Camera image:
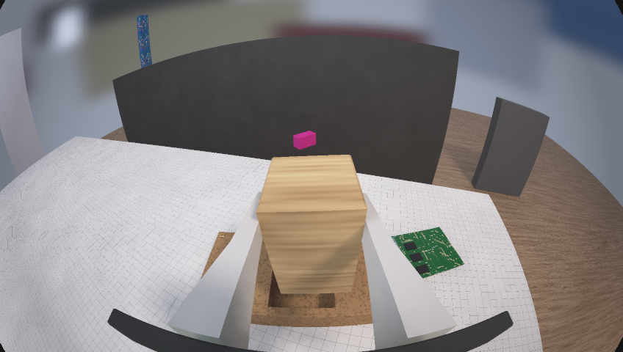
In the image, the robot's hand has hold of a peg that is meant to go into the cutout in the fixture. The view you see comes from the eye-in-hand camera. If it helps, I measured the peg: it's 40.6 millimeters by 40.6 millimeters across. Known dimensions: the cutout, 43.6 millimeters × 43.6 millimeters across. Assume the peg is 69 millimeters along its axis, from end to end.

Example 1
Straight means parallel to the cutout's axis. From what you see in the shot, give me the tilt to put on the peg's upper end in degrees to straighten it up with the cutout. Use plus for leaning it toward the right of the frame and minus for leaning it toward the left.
2°
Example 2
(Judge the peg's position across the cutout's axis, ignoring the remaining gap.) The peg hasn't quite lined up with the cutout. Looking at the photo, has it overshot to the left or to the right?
It has overshot to the right.
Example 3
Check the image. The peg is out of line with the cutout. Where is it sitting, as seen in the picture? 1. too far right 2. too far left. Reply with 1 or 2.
1
